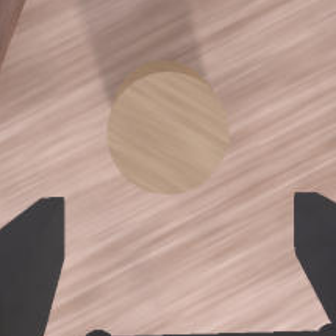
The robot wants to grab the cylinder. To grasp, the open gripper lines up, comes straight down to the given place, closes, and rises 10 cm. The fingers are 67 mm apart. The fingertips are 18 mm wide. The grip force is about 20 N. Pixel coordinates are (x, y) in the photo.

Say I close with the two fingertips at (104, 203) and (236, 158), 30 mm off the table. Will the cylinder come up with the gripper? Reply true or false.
false
